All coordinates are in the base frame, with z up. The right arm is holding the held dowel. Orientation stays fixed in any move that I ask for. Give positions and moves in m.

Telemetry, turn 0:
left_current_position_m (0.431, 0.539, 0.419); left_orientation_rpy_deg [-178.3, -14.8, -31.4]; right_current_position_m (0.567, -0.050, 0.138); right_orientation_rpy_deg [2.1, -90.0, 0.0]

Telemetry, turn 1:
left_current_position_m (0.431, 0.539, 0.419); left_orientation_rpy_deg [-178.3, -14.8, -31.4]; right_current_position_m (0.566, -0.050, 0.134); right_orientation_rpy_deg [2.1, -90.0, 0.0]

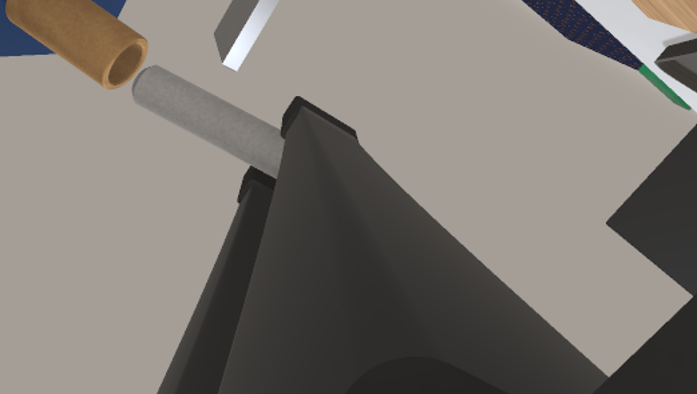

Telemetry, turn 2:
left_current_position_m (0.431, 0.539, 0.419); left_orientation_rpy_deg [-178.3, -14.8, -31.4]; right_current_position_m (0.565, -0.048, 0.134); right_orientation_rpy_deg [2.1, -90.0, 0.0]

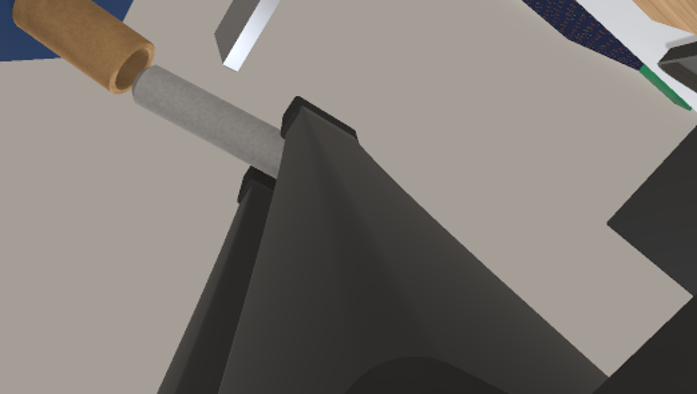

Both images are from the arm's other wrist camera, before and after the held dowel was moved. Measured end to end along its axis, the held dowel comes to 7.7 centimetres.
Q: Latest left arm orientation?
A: [-178.3, -14.8, -31.4]

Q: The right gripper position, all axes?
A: (0.565, -0.048, 0.134)

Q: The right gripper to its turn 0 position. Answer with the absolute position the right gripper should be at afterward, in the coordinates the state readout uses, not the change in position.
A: (0.567, -0.050, 0.138)
